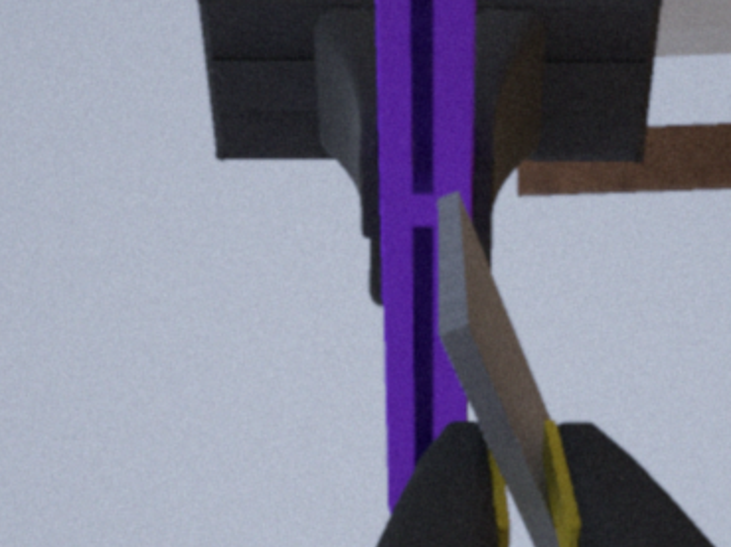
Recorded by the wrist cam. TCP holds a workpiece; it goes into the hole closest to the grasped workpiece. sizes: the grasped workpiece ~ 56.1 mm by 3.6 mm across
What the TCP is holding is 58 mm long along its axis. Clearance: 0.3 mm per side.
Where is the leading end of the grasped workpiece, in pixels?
[509, 342]

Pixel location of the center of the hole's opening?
[423, 362]

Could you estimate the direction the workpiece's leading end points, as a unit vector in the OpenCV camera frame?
[-0.01, -0.48, 0.88]

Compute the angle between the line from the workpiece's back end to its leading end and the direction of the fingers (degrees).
2°

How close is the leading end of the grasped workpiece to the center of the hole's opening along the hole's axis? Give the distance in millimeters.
27.7 mm

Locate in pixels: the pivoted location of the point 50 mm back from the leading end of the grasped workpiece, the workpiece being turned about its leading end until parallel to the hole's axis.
[533, 481]

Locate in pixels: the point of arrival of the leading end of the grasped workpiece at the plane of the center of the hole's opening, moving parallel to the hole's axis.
[500, 291]

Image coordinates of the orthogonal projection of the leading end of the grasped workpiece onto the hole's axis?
[421, 420]

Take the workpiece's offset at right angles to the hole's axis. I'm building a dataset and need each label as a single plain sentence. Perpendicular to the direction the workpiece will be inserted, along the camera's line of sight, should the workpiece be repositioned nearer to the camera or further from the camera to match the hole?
It should be repositioned further from the camera.

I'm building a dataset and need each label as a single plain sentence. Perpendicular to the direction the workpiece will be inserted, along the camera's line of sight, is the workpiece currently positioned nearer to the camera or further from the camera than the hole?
It is positioned nearer to the camera.

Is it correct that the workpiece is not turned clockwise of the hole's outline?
Yes

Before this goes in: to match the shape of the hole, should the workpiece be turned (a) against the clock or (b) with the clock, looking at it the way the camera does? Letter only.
b

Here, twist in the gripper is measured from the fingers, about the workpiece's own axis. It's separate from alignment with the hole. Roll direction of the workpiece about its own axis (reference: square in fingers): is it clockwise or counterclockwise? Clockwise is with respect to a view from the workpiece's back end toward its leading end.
counterclockwise

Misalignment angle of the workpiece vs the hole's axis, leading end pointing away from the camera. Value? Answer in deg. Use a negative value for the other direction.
-2
